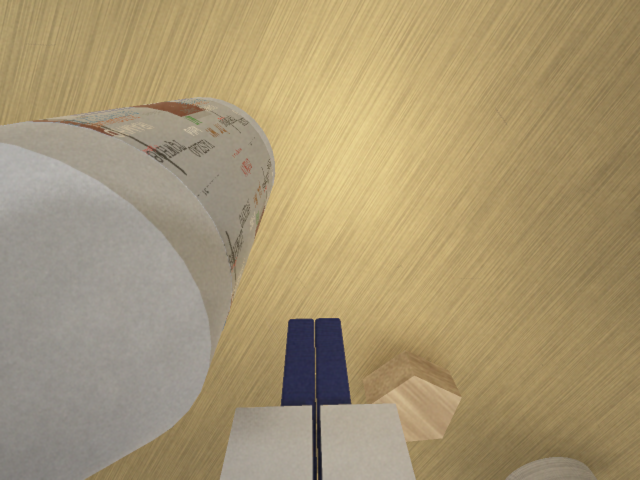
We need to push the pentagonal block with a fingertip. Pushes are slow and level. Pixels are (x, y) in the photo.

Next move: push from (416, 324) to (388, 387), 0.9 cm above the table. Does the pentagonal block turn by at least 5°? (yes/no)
yes
